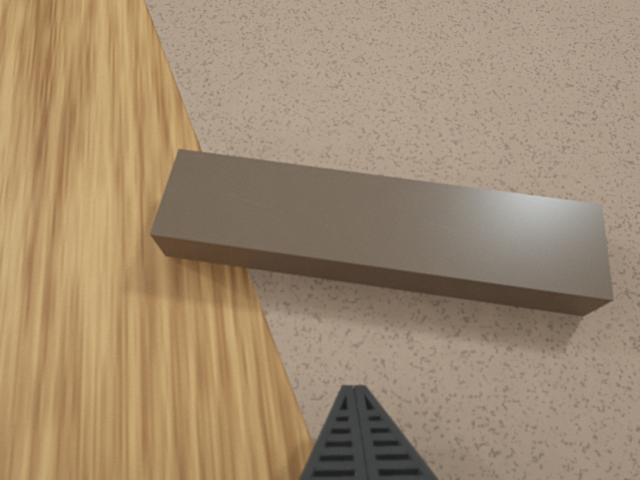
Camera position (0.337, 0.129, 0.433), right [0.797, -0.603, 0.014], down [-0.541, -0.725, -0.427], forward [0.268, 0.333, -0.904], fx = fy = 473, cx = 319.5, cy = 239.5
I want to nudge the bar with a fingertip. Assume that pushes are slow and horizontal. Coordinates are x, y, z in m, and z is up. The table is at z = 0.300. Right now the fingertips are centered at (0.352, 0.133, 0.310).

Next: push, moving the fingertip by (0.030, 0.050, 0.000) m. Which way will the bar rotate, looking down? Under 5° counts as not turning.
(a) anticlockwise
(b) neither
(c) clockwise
c
